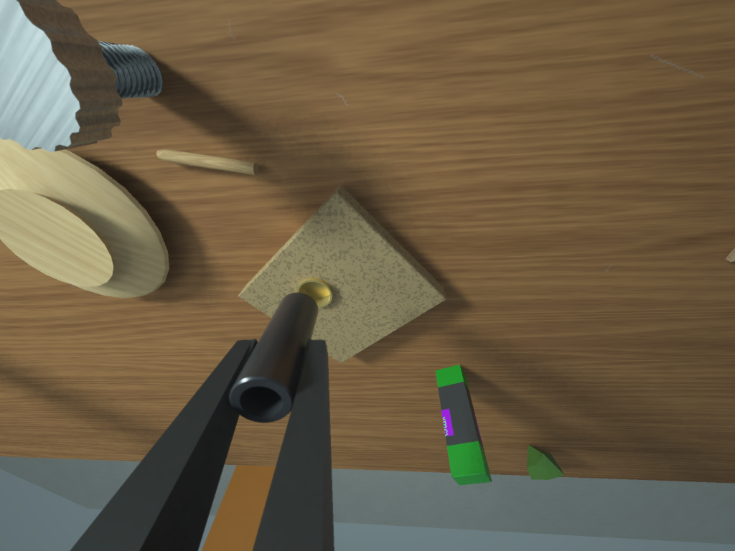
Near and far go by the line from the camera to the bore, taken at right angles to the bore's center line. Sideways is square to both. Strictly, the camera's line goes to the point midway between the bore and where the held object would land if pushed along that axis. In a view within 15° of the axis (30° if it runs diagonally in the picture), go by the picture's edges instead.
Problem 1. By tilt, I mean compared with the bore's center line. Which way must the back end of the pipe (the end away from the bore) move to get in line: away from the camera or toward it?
Away from the camera

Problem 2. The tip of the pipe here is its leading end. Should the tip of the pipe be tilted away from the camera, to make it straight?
No

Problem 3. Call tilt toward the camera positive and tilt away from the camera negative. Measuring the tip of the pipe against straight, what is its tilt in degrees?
-14°

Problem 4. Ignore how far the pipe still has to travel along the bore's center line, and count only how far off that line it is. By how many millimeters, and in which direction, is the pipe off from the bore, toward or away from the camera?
18.5 mm toward the camera

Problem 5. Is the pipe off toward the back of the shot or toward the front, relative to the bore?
Toward the front

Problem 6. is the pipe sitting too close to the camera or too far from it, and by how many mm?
too close to the camera, 18.5 mm
